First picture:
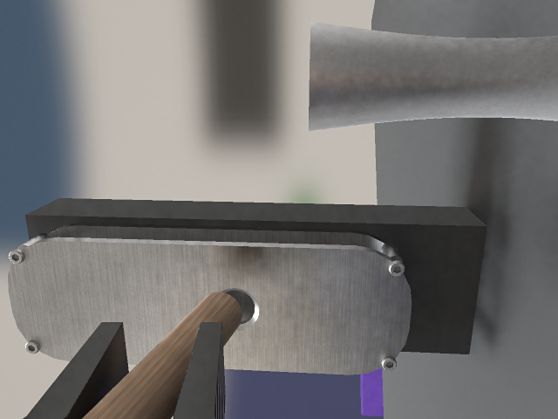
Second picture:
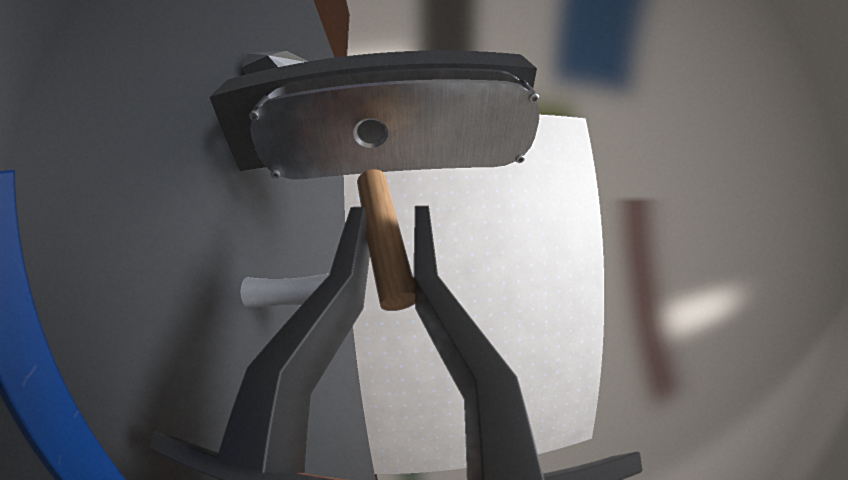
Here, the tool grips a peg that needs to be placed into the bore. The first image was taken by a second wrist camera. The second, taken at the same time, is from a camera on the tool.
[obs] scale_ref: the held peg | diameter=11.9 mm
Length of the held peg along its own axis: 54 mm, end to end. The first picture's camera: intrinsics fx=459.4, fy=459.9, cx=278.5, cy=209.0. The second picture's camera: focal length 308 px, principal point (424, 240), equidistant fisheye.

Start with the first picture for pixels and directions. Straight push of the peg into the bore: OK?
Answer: No. Swing the peg's tail end 11° to the right, pivoting on its tip. Move the peg 4 mm to the right and 10 mm away from the viewer. Then push it straight in.
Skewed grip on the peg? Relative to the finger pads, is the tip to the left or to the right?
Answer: Right
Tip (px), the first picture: (221, 312)
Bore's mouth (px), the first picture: (235, 309)
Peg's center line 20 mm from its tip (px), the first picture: (189, 349)
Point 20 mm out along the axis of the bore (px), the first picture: (223, 345)
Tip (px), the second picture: (371, 180)
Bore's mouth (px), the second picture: (370, 133)
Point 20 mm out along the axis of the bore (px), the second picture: (368, 160)
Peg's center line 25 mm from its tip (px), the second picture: (382, 228)
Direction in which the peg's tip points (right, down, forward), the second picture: [-0.26, -0.79, 0.56]
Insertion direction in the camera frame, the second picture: [-0.08, -0.77, 0.63]
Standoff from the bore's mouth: 20 mm
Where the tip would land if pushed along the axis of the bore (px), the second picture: (373, 152)
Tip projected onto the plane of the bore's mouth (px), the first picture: (233, 280)
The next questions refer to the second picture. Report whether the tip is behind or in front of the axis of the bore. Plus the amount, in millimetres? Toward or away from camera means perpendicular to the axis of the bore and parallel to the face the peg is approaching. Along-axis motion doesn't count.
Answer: 10 mm behind
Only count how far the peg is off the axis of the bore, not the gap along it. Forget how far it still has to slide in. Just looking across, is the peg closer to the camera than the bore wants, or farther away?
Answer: farther away
